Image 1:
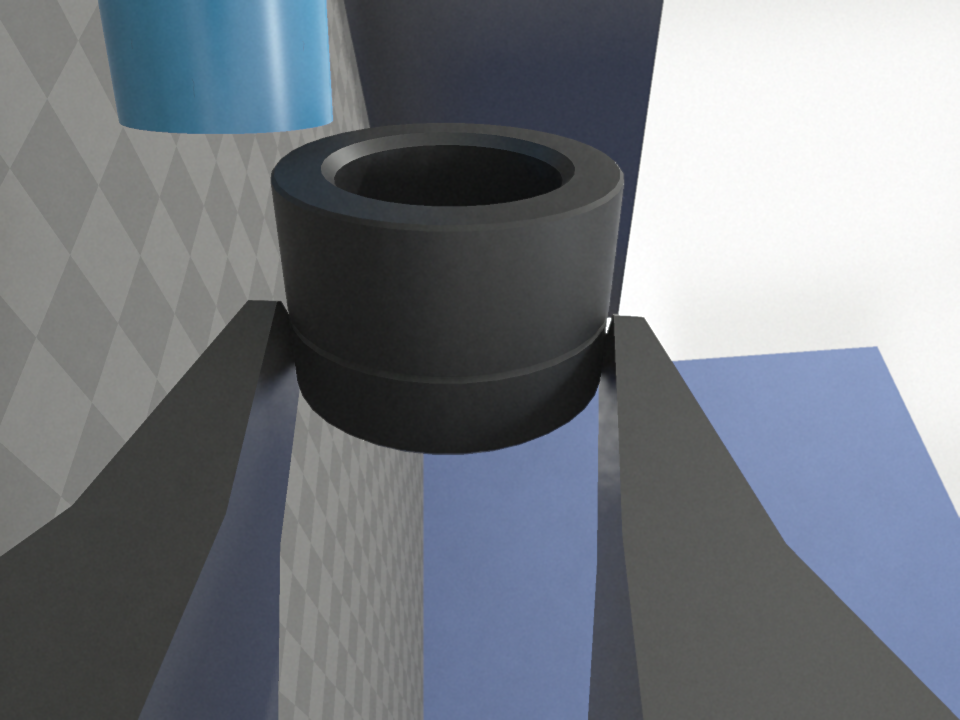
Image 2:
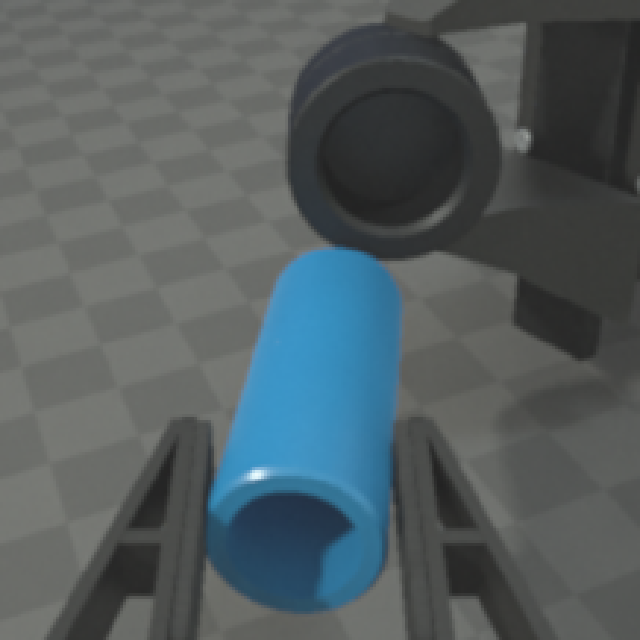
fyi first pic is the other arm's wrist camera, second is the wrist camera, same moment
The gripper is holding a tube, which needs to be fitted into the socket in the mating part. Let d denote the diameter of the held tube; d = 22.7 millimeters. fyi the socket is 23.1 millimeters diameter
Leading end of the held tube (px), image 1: (230, 119)
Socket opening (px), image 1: (448, 163)
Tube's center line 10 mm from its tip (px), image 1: (219, 21)
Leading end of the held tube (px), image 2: (337, 307)
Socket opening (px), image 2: (394, 164)
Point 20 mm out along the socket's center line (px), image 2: (404, 212)
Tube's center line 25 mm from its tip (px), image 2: (323, 384)
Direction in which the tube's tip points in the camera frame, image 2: [0.11, -0.47, 0.88]
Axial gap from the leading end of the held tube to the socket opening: 0.0016 m
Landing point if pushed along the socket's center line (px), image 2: (336, 303)
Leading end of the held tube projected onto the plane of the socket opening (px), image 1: (232, 133)

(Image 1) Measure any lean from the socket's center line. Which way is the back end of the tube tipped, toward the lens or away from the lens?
Away from the lens

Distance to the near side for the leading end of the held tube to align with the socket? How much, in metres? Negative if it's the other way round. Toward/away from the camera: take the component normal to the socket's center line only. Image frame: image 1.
+0.0149

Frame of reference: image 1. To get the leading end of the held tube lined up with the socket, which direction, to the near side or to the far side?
Near side

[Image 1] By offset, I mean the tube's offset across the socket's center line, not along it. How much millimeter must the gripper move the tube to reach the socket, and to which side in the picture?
22.4 mm to the right

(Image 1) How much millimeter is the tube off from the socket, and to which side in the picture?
22.4 mm to the left
